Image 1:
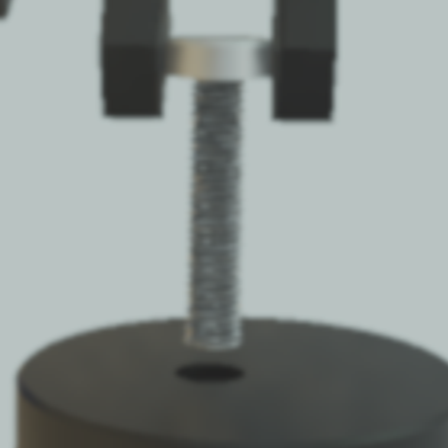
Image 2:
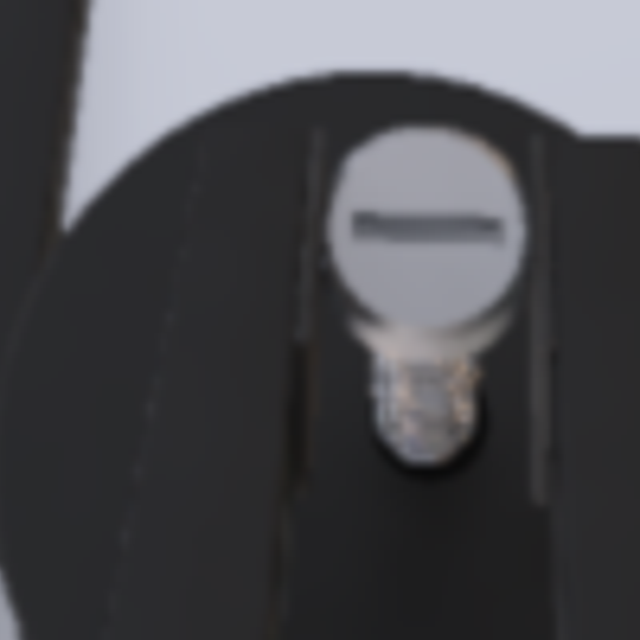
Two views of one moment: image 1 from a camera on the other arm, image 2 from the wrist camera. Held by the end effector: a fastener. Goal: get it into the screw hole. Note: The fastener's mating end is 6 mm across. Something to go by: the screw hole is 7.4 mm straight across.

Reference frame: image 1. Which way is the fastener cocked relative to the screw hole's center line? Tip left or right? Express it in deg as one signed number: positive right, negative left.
0
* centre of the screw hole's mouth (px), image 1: (209, 372)
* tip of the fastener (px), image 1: (212, 342)
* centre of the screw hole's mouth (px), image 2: (429, 419)
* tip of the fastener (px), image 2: (425, 412)
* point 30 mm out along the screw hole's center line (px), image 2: (432, 254)
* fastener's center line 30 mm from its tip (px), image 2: (426, 244)
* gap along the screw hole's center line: 3 mm
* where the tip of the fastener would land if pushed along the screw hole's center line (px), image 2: (424, 427)
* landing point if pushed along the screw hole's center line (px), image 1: (212, 371)
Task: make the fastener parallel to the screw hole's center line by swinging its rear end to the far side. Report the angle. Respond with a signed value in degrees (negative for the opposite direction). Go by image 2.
0
